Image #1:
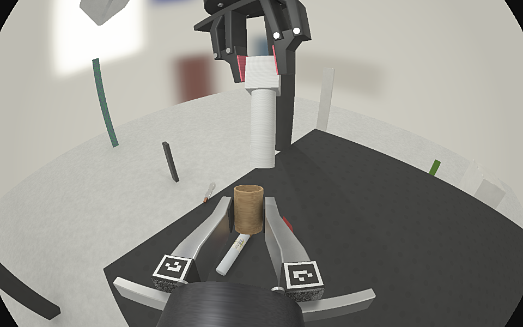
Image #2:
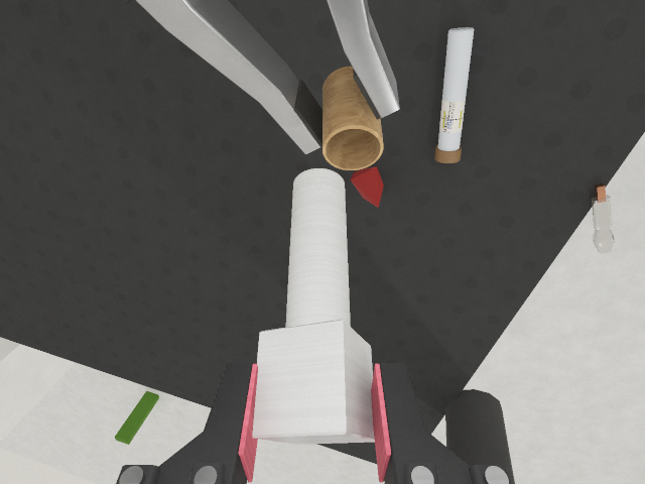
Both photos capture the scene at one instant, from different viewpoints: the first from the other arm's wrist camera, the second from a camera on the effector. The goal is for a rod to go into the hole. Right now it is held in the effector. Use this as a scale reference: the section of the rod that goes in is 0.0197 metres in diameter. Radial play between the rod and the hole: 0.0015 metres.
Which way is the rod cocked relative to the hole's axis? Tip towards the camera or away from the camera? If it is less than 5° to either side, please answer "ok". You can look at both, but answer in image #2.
ok

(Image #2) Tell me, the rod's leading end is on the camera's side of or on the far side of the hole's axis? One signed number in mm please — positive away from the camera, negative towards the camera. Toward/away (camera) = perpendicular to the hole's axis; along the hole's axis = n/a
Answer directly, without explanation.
-1.9

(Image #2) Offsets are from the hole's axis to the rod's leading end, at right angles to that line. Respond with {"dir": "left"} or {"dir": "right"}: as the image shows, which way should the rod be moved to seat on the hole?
{"dir": "right"}

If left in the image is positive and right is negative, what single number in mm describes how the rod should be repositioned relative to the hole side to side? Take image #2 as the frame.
-13.8 mm
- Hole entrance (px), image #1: (248, 188)
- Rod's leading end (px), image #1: (262, 166)
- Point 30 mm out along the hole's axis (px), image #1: (249, 153)
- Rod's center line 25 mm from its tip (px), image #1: (262, 134)
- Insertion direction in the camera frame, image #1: [-0.02, 0.99, 0.12]
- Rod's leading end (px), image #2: (319, 186)
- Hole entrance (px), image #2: (352, 150)
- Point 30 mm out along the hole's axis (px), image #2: (356, 208)
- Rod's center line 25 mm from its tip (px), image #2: (318, 241)
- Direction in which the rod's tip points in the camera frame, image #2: [0.00, -0.85, 0.53]
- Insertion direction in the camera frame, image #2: [0.00, -0.85, 0.53]
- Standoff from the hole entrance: 20.3 mm
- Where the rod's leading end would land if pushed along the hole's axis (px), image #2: (319, 148)
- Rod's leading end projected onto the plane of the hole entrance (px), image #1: (261, 191)
